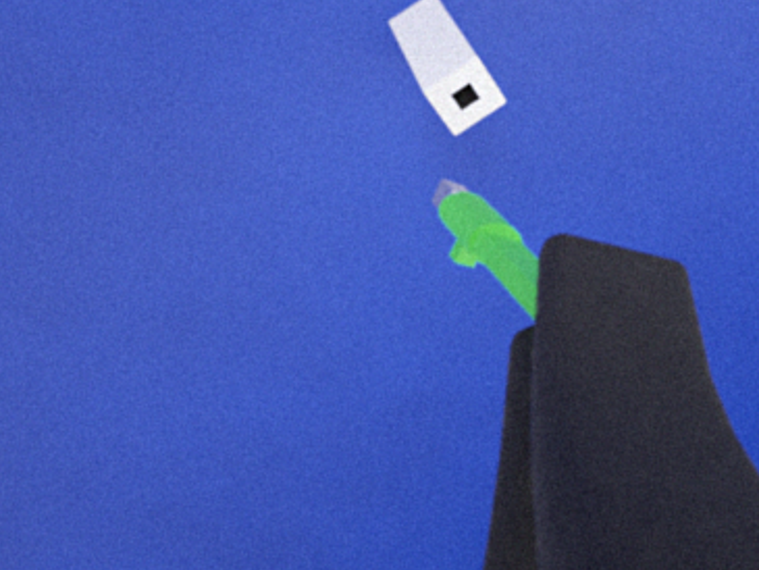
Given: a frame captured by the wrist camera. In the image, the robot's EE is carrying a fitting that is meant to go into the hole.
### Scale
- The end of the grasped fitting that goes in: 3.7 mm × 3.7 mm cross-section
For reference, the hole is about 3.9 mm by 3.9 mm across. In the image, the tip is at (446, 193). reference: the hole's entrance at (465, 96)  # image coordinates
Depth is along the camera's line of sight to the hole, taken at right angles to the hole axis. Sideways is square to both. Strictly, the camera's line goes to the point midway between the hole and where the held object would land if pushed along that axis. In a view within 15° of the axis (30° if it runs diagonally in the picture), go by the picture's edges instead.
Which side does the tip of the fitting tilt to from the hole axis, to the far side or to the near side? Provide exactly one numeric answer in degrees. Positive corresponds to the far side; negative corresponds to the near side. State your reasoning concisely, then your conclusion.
If it were straight, the fitting would be seen about 37° from end-on
It's seen about 32° from end-on
Its rear end leans 37 - 32 = 5° to the near side, so its tip points to the far side
So: 5
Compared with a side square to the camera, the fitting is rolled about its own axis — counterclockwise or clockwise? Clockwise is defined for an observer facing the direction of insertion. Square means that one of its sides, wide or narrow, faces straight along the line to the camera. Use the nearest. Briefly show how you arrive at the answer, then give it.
Across its tip, its midline runs from (441, 204) to (452, 181)
Square to the camera, that would run from (437, 201) to (455, 184)
So it's rolled about 24° counterclockwise
So: Counterclockwise
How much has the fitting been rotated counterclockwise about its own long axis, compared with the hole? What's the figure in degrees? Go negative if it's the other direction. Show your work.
Across its tip, its midline runs from (441, 204) to (452, 181)
Matched to the hole, that would run from (436, 201) to (456, 185)
So it's rolled about 29° counterclockwise
So: 29
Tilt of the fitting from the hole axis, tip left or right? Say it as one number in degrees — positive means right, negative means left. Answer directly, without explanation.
-10
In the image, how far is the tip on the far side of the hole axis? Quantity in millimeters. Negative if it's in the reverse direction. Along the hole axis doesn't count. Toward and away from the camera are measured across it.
0.8
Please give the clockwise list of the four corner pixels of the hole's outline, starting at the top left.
(450, 94), (469, 81), (481, 98), (461, 111)
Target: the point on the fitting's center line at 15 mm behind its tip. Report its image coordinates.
(488, 237)
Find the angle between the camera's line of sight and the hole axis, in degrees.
31°
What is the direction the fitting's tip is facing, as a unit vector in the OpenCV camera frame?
[-0.42, -0.36, 0.83]
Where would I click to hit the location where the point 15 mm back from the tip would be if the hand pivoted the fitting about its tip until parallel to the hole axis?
(474, 254)
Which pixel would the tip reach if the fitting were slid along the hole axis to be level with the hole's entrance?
(416, 126)
